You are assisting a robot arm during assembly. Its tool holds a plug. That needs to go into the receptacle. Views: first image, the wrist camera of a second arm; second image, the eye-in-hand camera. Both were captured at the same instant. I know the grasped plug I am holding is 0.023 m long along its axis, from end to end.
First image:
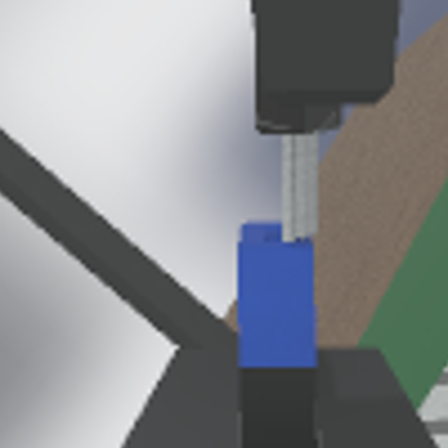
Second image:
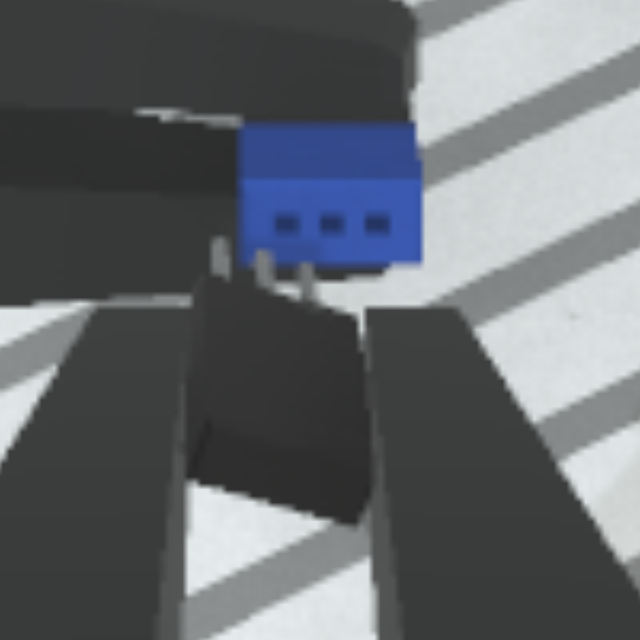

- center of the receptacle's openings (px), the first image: (275, 233)
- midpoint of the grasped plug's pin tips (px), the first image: (300, 237)
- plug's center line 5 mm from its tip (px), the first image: (300, 164)
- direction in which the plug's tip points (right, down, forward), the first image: [-0.01, 1.00, -0.10]
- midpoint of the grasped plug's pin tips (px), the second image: (262, 256)
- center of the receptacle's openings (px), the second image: (331, 225)
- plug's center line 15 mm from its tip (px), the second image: (275, 393)
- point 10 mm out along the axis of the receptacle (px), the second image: (336, 308)
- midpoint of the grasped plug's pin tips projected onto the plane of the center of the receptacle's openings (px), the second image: (262, 254)
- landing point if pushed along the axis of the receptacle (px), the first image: (300, 242)
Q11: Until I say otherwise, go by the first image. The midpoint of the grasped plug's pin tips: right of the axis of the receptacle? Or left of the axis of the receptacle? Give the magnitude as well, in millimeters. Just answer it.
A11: 1.7 mm right
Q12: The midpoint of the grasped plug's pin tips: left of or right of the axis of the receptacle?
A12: right
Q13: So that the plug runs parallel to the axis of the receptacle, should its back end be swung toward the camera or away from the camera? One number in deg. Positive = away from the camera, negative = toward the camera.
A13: -3
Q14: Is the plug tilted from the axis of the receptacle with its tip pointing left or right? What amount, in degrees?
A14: 1 degree left
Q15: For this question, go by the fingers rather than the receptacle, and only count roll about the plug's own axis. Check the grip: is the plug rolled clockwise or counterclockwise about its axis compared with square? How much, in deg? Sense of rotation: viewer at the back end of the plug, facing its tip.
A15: 19 degrees clockwise
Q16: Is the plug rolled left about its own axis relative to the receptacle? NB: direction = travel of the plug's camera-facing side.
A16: yes
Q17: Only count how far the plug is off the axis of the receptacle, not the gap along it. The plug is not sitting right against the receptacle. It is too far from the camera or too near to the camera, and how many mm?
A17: Too near to the camera, by 3.9 mm.
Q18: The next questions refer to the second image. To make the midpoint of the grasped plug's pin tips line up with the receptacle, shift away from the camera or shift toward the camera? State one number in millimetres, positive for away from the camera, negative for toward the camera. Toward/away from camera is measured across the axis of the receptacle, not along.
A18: -1.6
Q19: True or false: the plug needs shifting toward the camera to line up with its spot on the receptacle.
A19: True
